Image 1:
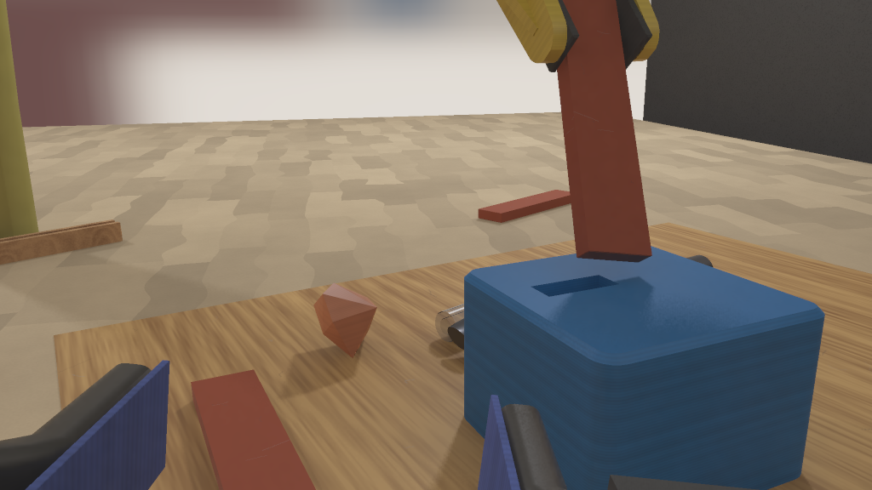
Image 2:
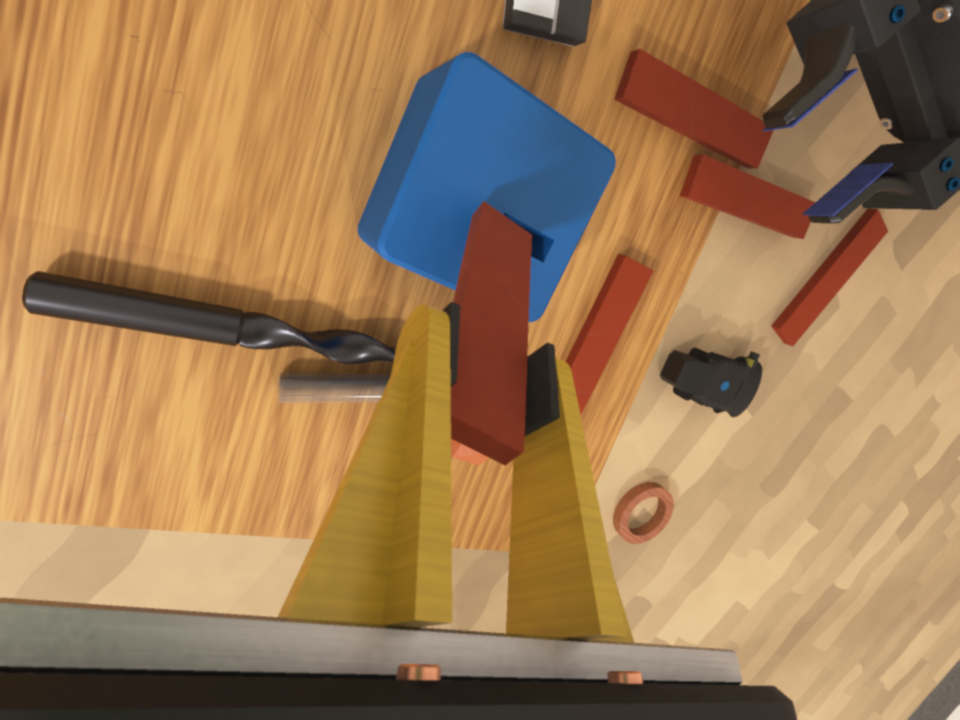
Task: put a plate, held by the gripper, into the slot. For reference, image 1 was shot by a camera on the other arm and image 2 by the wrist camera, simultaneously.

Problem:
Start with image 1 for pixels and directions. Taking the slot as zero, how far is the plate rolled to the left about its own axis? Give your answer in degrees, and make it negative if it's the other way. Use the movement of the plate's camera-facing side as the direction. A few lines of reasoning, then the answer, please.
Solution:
Across its tip, its midline runs from [582, 254] to [645, 259]
Matched to the slot, that would run from [584, 253] to [643, 260]
So it's rolled about 5° to the left
So: 5
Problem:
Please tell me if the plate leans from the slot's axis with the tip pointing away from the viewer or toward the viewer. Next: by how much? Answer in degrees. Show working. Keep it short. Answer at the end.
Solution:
If it were straight, the plate would be seen about 74° from end-on
It's seen about 106° from end-on
Its tail end leans 106 - 74 = 32° away from the viewer, so its tip points toward the viewer
So: Toward, 32°
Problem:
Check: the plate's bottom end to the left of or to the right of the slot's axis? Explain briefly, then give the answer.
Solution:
Tip at [614, 257], slot at [575, 285]
Gap along the axis ≈ 5.5 mm
Pushed straight in, it lands at [613, 278]
Its miss has a component of 37.8 px to the right
Scale that way ≈ 4.22 px/mm
Offset = 37.8 / 4.22 = 9.0 mm
So: Right
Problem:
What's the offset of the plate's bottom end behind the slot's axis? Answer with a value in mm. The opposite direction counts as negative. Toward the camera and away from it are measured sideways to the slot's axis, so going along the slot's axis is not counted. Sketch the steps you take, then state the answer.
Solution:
Image 1: tip at [614, 257], slot at [575, 285]
Image 2: tip at [502, 224], slot at [524, 238]
Let g be the gap along the axis, d the offset away from image 1's camera, and s the offset to the right in image 1
s ≈ 8.9 mm
In image 1 it looks 7.4 mm out along the axis: 0.95 g + 0.32 d - 0.01 s = 7.4
In image 2 it looks -7.5 mm out along the axis: 0.46 g - 0.66 d - 0.59 s = -7.5
Solving: g = 5.5 mm, d = 7.2 mm
So: 7.2
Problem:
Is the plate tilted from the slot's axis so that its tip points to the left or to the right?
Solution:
Right
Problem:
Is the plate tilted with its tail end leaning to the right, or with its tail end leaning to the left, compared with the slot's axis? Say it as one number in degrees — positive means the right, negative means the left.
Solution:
-9
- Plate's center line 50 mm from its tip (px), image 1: [592, 79]
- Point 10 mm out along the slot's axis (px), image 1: [576, 245]
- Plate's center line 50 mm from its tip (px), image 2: [488, 332]
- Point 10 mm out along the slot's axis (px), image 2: [539, 242]
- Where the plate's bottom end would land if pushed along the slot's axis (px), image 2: [495, 223]
